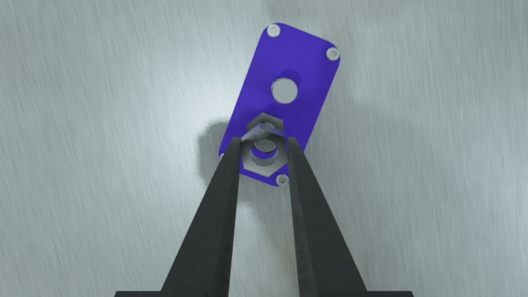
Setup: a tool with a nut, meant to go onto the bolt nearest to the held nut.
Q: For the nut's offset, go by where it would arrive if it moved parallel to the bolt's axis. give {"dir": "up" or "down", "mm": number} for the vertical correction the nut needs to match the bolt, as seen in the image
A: {"dir": "up", "mm": 1.5}
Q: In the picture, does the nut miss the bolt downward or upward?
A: It misses downward in the picture.
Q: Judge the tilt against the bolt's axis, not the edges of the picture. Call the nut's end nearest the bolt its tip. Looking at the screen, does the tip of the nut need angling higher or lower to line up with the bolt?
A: Lower
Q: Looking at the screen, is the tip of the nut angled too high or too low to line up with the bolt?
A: Too high
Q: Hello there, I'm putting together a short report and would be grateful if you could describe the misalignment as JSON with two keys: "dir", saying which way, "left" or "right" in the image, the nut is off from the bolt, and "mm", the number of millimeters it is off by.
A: {"dir": "left", "mm": 1.0}
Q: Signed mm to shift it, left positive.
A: -1.0 mm
